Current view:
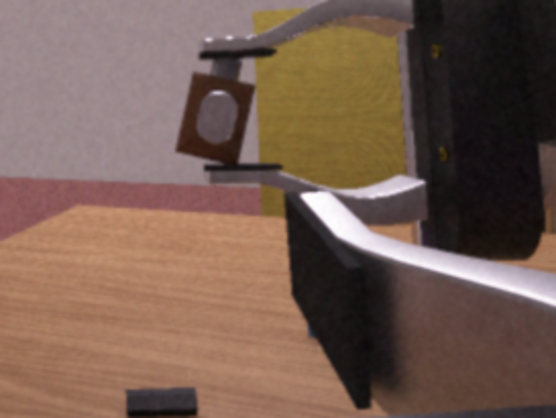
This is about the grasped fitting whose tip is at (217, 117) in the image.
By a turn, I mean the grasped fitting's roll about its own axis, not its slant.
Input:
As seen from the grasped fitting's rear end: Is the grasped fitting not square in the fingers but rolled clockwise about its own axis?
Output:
no

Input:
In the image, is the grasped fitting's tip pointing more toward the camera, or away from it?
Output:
toward
